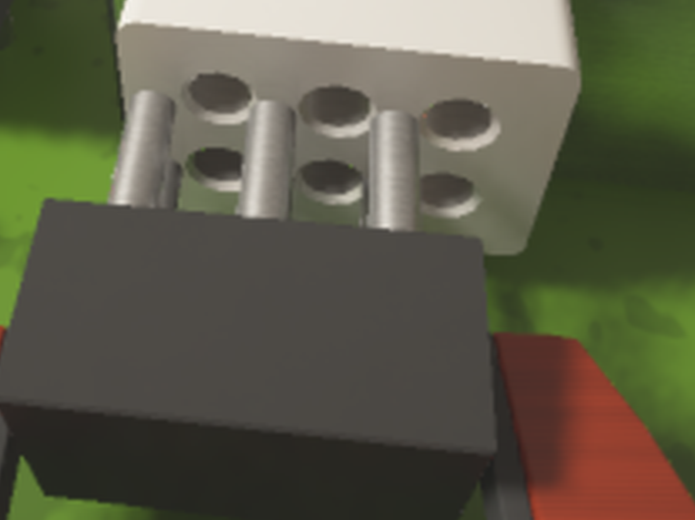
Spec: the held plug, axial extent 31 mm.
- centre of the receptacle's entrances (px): (334, 148)
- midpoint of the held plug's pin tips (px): (272, 147)
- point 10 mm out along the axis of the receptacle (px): (326, 232)
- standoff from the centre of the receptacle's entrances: 1.3 mm
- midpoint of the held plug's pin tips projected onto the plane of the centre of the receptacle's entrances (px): (273, 137)

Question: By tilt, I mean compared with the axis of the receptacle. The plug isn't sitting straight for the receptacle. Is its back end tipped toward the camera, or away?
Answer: Away

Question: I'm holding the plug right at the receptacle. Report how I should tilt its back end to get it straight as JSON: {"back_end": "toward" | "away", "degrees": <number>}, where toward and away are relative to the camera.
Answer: {"back_end": "toward", "degrees": 4.7}

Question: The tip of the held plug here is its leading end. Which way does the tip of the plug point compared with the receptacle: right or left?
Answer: Left

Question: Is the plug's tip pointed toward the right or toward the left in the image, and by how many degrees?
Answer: Toward the left, 2.1°

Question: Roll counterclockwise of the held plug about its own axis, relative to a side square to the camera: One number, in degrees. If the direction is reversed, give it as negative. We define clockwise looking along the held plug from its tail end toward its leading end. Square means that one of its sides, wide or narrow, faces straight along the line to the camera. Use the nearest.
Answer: +2.4
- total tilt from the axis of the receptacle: 5.1 degrees
